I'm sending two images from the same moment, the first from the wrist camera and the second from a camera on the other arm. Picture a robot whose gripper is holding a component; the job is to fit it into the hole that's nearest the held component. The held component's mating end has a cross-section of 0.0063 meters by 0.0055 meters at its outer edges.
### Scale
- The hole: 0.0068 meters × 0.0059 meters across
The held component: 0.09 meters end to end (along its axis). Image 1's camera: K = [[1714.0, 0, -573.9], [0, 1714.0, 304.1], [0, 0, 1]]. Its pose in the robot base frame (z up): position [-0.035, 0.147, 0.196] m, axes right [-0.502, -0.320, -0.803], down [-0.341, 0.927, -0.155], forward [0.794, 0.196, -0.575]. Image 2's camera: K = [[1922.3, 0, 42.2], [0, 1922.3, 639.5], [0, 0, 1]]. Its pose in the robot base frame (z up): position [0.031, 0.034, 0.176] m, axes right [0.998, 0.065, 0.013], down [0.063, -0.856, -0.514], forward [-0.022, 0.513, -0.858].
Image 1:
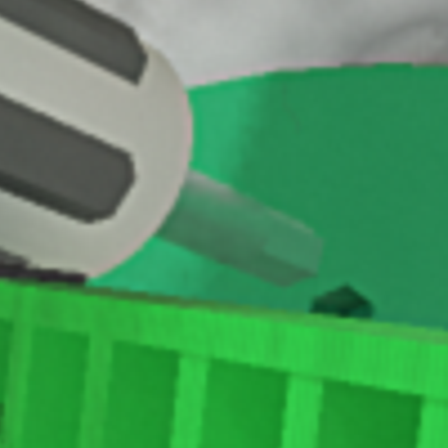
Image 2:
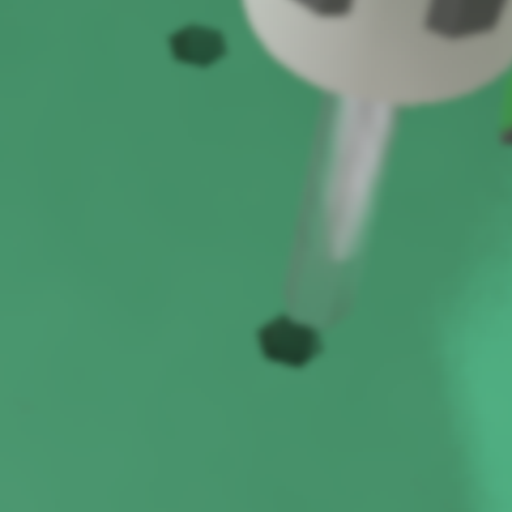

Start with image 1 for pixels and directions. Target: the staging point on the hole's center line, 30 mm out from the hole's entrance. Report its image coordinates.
(161, 265)
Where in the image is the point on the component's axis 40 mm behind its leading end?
(32, 142)
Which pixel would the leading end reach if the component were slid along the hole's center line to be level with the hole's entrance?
(348, 273)
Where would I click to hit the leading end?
(292, 255)
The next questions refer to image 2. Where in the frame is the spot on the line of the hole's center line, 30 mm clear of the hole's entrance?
(336, 100)
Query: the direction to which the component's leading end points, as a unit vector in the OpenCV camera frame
[-0.02, 0.47, 0.88]
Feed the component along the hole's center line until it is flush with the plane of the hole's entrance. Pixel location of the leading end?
(301, 377)
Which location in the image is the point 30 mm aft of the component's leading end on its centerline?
(374, 54)
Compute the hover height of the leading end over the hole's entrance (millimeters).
10.1 mm
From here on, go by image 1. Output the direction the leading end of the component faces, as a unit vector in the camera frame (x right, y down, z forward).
[0.79, 0.20, 0.58]
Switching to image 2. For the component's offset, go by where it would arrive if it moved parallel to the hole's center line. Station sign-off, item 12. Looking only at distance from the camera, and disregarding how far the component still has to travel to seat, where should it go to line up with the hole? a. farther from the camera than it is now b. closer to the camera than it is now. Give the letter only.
a
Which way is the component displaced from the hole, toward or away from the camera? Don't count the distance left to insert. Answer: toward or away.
toward
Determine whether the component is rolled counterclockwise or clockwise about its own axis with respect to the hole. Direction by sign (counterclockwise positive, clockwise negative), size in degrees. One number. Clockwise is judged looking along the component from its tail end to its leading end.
0
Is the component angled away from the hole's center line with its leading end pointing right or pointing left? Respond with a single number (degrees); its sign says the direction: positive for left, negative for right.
1
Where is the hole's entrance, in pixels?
(290, 341)
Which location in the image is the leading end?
(316, 305)
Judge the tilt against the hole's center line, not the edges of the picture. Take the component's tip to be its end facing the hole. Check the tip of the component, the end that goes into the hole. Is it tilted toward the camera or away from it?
Away from it
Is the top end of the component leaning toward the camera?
Yes
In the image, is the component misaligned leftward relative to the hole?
No
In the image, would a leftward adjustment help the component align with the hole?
Yes
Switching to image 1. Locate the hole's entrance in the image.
(339, 319)
